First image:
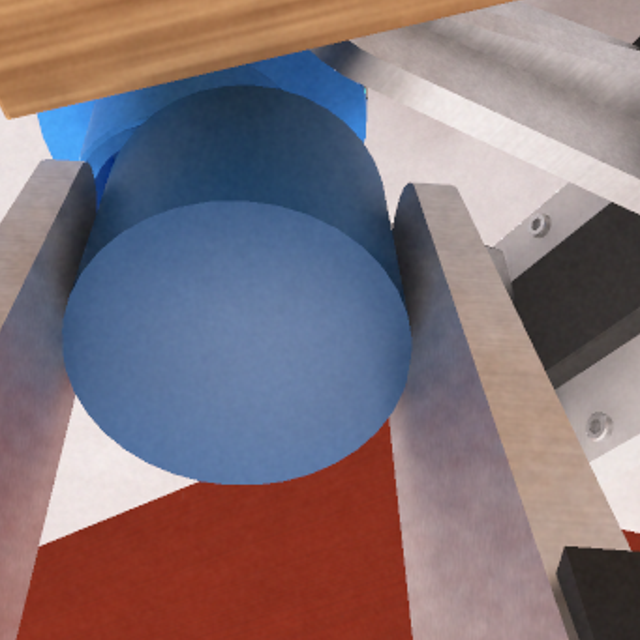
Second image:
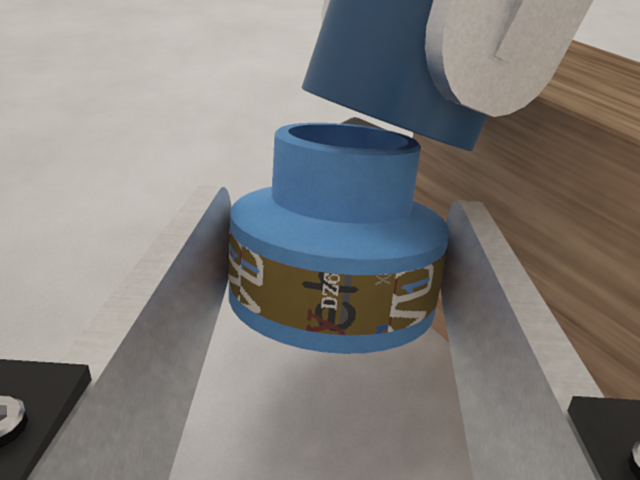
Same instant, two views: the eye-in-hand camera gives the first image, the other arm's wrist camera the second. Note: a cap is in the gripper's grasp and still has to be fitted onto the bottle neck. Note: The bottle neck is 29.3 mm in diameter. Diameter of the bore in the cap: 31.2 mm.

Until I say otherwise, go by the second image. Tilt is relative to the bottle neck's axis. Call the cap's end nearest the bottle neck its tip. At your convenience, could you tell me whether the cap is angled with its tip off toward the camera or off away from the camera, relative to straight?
Toward
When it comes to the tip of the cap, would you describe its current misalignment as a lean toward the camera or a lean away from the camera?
Toward
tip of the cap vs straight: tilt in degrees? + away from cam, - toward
-6°
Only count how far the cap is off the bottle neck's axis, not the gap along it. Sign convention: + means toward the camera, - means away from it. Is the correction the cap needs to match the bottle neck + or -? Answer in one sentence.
The correction is -.
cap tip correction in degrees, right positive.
14
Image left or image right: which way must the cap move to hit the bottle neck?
Image left
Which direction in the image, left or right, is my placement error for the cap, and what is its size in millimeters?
Right, 7.0 mm
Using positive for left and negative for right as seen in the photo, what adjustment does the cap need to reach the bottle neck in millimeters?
+7.0 mm
